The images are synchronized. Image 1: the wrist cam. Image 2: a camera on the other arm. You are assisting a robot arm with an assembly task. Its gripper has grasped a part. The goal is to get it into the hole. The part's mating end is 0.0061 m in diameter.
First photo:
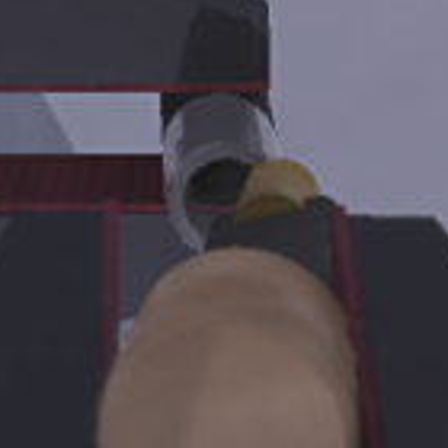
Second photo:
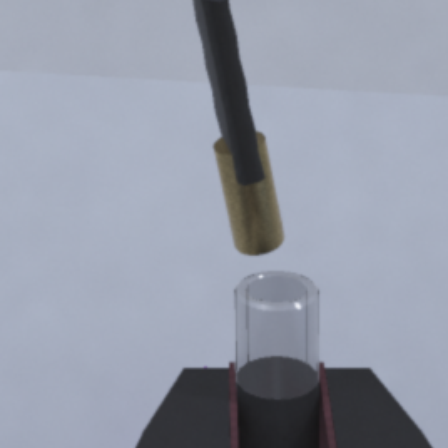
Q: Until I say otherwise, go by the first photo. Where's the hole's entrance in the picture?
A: [227, 201]
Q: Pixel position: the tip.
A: [281, 197]
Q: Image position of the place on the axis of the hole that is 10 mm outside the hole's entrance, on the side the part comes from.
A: [233, 253]
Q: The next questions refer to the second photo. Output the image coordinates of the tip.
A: [259, 242]
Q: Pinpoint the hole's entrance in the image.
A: [276, 287]
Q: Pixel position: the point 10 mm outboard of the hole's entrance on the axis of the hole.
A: [276, 205]
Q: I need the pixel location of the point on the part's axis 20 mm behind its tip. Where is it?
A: [228, 88]
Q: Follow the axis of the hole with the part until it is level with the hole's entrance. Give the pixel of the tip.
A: [260, 272]
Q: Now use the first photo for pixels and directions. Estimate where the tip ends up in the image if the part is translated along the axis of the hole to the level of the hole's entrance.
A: [278, 178]
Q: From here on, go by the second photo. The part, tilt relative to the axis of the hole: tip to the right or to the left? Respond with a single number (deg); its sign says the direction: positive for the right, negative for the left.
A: +9.7
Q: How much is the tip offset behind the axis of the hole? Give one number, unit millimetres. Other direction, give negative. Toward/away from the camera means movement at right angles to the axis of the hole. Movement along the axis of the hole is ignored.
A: +4.1
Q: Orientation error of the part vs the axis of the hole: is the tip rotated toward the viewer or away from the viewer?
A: away
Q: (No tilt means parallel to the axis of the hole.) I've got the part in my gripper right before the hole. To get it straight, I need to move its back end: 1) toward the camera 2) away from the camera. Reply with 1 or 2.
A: 2
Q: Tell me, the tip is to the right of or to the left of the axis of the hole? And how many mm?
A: left, 1.9 mm
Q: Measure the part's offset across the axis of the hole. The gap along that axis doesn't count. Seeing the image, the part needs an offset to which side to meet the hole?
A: The right
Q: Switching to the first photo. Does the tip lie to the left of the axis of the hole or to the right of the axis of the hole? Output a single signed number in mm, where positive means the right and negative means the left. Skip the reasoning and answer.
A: +4.3
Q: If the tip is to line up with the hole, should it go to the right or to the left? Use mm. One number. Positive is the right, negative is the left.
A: -4.3
